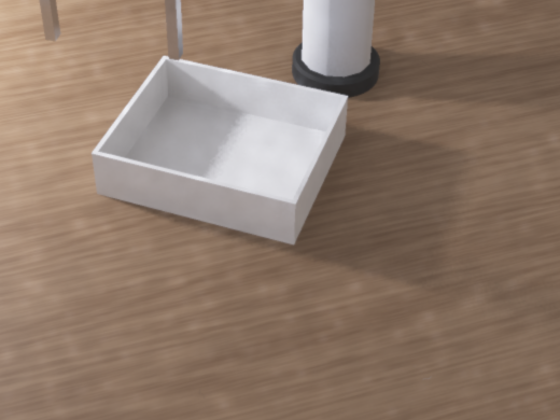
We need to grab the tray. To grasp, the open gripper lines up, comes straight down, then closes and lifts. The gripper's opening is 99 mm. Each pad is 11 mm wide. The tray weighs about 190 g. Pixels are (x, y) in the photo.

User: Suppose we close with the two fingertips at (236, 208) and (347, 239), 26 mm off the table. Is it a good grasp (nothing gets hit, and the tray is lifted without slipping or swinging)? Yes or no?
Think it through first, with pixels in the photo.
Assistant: Way in: a finger hits the tray at (234, 188).
Answer: No
